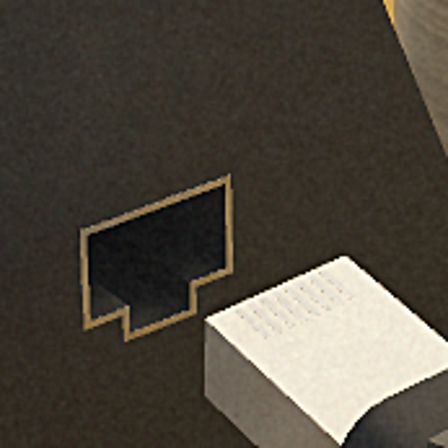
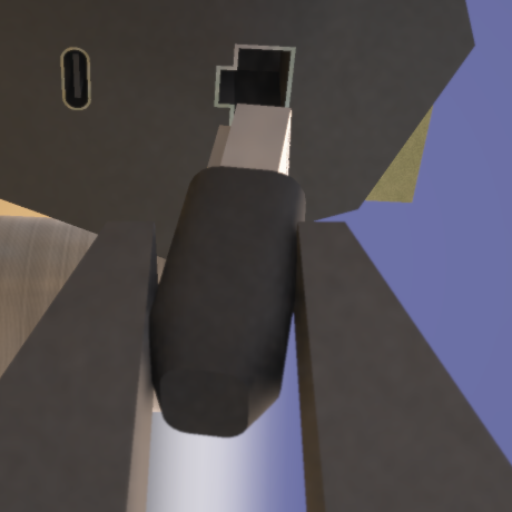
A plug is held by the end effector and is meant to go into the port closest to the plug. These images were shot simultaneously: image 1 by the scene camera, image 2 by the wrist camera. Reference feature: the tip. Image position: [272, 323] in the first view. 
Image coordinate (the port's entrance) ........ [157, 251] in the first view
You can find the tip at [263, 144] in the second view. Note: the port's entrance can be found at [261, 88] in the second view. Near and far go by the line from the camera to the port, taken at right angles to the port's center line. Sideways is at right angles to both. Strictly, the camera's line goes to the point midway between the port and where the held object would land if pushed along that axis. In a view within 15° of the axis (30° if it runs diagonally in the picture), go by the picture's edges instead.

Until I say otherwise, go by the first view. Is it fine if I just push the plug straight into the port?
No. Tilt the plug's rear end 6.1 degrees up in the image and 6.2 degrees toward the camera, pivoting on its tip. Roll it 3.4 degrees clockwise, as seen from its rear end. Move the plug 1 mm toward the camera. Then slide it straight in.
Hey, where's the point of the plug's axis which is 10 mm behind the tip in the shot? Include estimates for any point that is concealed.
[367, 408]
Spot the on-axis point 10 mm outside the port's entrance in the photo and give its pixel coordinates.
[244, 312]
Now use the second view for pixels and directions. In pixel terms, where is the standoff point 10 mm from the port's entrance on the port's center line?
[263, 130]
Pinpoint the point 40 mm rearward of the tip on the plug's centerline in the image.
[211, 372]
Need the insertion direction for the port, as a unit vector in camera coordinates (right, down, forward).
[0.00, -0.65, 0.76]
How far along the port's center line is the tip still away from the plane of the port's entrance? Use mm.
12 mm
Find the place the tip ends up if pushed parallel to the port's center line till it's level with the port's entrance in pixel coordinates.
[260, 93]
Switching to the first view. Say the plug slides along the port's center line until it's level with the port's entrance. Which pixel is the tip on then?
[165, 248]
